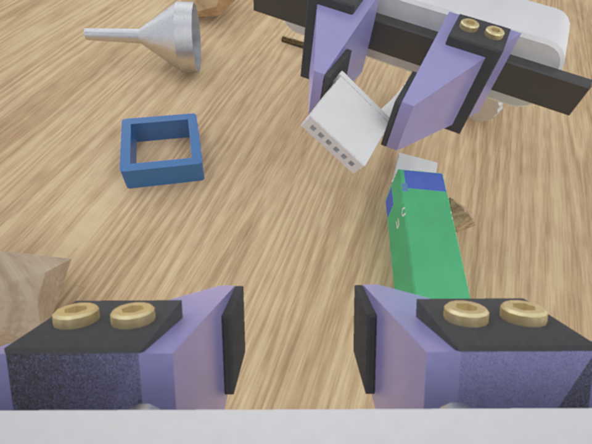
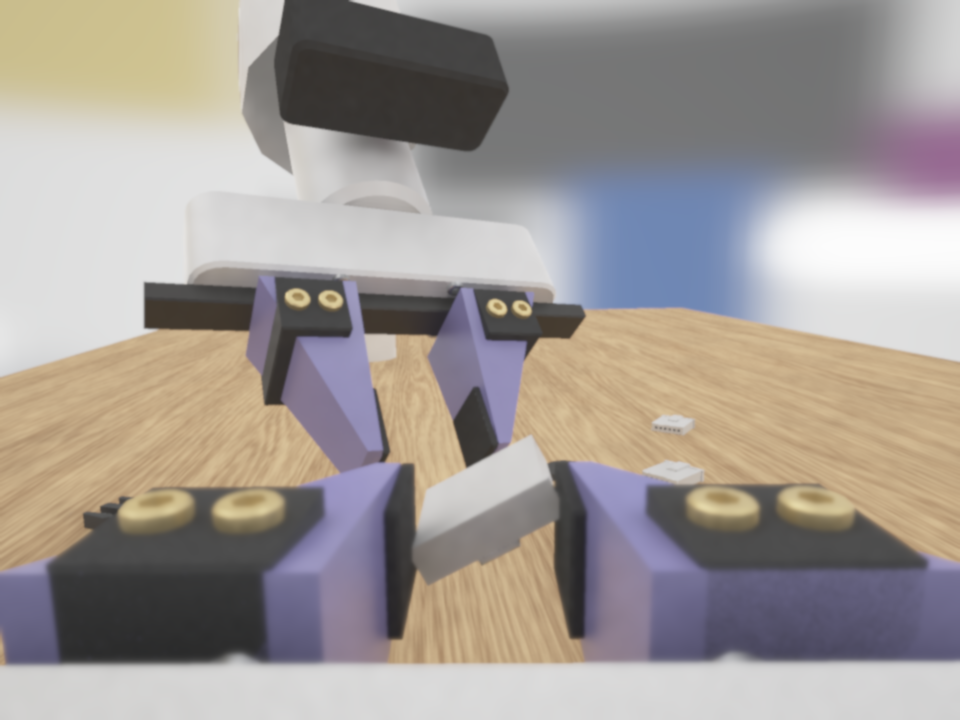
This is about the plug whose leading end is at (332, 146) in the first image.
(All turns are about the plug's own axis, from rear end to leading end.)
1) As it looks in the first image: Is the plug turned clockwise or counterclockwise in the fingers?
Clockwise
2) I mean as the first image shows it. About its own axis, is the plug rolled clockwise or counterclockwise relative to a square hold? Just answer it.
Clockwise
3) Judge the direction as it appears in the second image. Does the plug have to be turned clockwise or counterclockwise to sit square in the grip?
Clockwise
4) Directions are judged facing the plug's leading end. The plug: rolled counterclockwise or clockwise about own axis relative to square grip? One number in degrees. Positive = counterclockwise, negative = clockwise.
-28
